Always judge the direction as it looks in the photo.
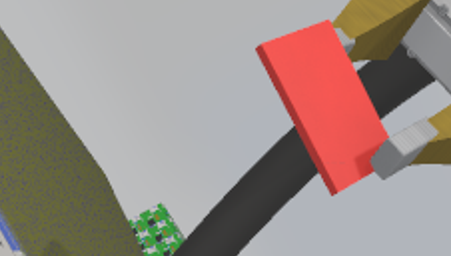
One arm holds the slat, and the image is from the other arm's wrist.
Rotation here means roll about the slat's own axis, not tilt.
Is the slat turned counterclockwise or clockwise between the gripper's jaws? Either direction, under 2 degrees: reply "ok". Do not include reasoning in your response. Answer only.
clockwise
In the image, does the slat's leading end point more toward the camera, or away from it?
toward
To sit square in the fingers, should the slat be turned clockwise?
no
